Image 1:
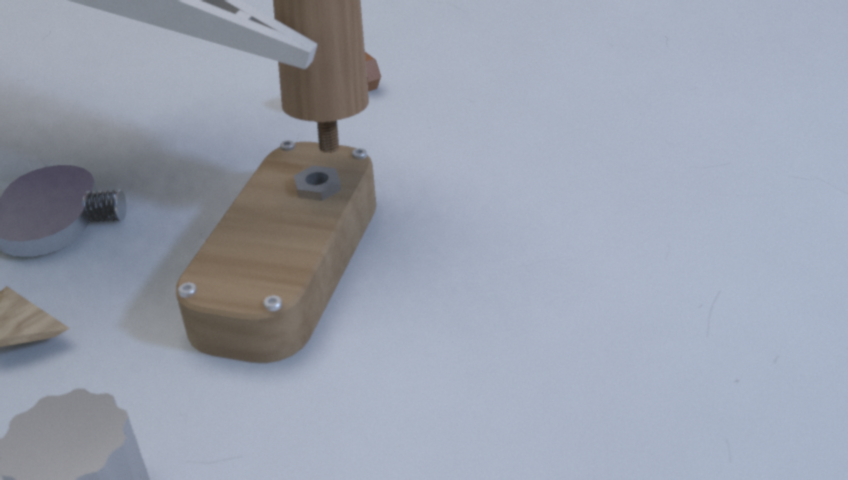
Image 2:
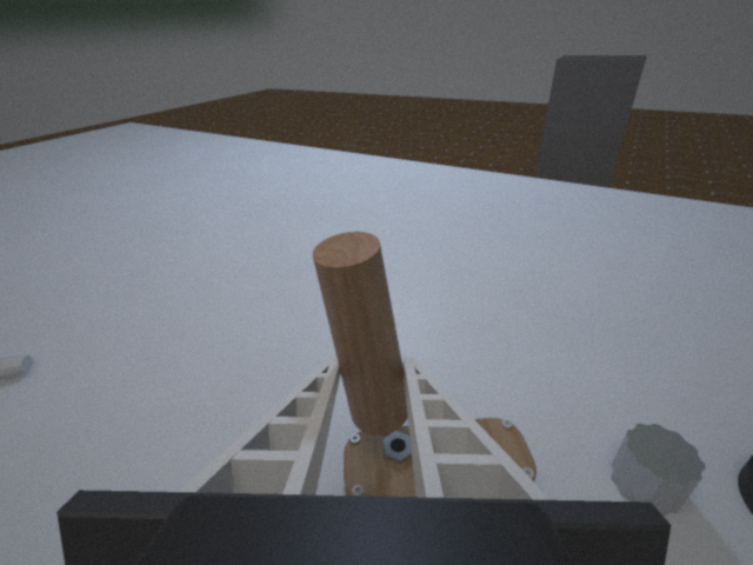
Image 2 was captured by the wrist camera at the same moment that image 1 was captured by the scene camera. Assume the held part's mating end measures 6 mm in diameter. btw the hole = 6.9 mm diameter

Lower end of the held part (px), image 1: [329, 148]
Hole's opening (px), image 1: [316, 178]
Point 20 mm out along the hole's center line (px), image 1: [308, 119]
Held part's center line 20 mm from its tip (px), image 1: [323, 84]
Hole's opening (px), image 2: [398, 445]
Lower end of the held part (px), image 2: [384, 430]
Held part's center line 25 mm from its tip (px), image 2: [376, 391]
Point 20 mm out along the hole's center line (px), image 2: [397, 414]
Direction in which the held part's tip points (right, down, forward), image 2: [0.14, 0.83, 0.54]
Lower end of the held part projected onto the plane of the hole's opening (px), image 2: [385, 440]
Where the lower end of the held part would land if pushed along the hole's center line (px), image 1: [331, 169]
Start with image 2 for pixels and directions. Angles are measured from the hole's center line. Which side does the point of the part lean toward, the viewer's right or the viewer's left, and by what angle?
The viewer's right, 6°
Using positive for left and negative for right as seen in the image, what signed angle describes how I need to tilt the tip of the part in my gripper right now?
6°
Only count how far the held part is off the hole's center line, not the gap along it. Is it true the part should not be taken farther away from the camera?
Yes
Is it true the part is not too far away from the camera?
No
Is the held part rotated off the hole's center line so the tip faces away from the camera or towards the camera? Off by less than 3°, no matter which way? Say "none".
none
